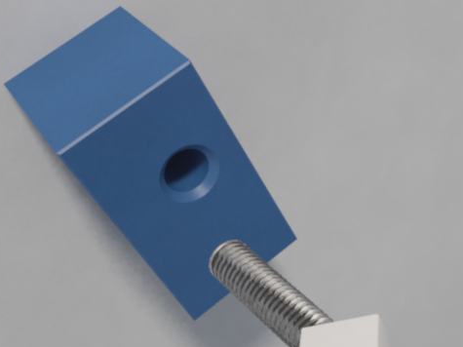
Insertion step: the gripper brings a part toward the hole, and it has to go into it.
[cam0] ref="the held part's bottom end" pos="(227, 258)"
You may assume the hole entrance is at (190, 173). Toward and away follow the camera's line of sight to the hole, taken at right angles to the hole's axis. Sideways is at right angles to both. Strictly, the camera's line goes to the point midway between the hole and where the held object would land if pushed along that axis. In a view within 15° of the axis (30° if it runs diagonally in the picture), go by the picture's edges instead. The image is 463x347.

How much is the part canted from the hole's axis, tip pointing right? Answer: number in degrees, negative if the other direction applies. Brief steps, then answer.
Tip at (227, 258)
20 mm back along its center line: (292, 316)
If it were straight, that would be at (282, 318)
The difference has a component of 8.3 px right
At about 6.22 px/mm, that's 8.3 / 6.22 = 1.3 mm
Its back end leans asin(1.3 / 20) = 4° that way, so its tip points left
So: -4

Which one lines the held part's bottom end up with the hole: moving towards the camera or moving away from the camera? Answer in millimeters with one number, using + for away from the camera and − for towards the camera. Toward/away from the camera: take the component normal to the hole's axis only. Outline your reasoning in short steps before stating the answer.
Tip at (227, 258), hole at (190, 173)
Gap along the axis ≈ 19.9 mm
Pushed straight in, it lands at (181, 208)
Its miss has a component of 19.7 px away from the camera
Scale that way ≈ 4.18 px/mm
Offset = 19.7 / 4.18 = 4.7 mm
So: -4.7

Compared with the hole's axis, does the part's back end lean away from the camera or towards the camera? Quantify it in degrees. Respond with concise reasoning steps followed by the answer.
Tip at (227, 258)
20 mm back along its center line: (292, 316)
If it were straight, that would be at (282, 318)
The difference has a component of 5.1 px away from the camera
At about 4.14 px/mm, that's 5.1 / 4.14 = 1.2 mm
Its back end leans asin(1.2 / 20) = 3° that way, so its tip points towards the camera
So: away, 3°

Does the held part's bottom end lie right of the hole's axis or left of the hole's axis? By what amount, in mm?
left, 5.7 mm

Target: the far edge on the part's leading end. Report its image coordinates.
(237, 268)

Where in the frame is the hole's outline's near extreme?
(176, 159)

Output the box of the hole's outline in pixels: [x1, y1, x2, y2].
[167, 151, 212, 195]

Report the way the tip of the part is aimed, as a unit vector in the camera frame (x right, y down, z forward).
[-0.64, -0.43, 0.64]

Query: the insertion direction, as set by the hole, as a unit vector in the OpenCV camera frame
[-0.57, -0.44, 0.70]

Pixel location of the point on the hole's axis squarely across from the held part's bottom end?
(237, 221)
